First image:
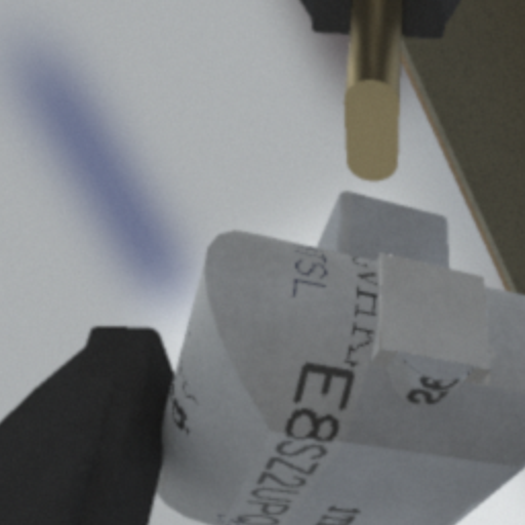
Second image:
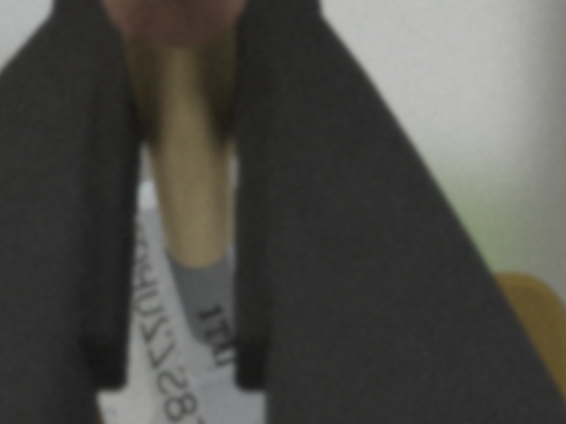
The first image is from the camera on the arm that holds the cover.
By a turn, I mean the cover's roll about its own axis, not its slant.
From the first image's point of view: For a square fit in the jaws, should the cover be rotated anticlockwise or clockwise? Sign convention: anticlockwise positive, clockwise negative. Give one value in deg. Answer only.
+19
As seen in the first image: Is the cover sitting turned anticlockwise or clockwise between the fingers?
clockwise
